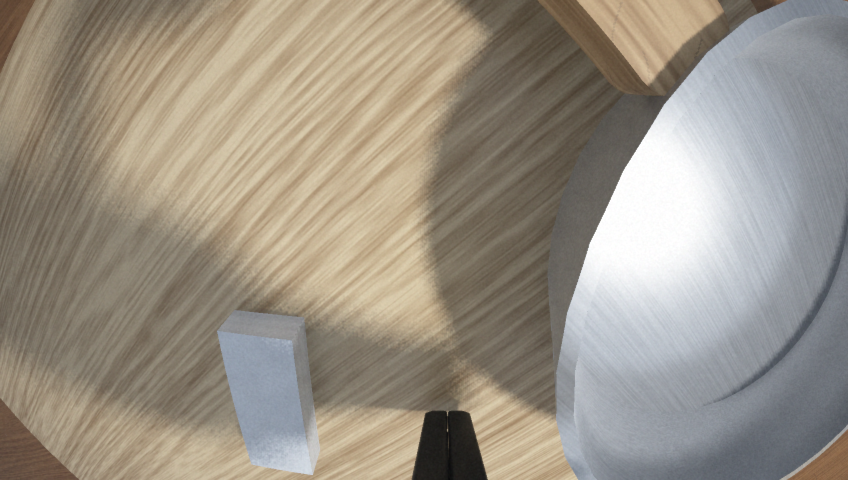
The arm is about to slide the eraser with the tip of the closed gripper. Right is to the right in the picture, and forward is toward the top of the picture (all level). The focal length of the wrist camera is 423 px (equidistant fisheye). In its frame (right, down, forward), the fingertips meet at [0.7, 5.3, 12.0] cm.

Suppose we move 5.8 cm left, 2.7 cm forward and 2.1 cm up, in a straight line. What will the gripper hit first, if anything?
Nothing
